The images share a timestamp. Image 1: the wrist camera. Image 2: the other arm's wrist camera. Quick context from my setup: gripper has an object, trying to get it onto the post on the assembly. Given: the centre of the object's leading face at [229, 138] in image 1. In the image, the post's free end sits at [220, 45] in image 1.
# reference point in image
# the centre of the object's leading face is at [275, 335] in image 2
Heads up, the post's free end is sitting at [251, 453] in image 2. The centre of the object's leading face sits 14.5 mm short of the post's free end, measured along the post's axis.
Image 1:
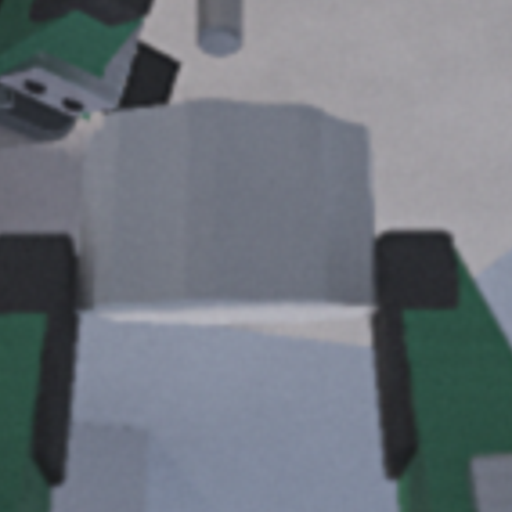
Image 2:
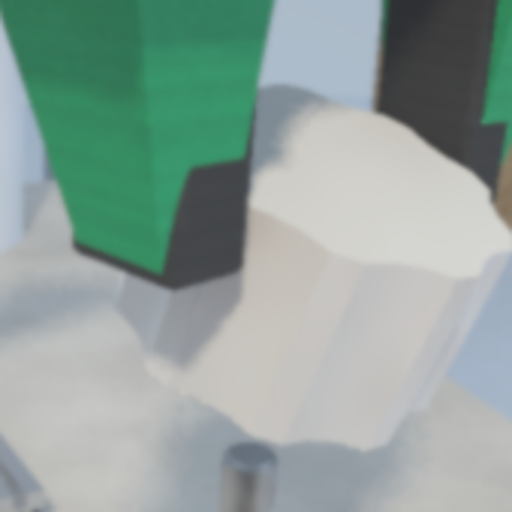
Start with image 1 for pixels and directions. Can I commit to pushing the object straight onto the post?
No. Tilt the object's rear end 19° to the near side, pivoting on its leading end. Move the object 1.2 mm left and 0.9 mm to the near side. Then push it straight on.

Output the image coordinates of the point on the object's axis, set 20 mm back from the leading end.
[228, 299]

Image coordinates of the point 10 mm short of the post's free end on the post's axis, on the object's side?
[219, 105]

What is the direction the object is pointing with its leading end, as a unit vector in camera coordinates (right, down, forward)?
[0.00, -0.95, 0.30]

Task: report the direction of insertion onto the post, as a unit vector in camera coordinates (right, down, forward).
[-0.02, -0.81, 0.59]

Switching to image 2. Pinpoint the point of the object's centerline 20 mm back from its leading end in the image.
[341, 180]

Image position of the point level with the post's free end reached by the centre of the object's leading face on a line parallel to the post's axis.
[263, 452]

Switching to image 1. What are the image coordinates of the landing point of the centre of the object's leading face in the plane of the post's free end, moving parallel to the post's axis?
[229, 49]

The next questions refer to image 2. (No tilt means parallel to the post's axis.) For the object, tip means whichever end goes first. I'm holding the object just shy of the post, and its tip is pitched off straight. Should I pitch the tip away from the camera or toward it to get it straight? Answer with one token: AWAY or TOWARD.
TOWARD

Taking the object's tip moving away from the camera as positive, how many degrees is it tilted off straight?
12°

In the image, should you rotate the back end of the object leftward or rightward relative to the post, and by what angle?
Leftward, 14°

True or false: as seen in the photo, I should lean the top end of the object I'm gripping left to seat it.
True
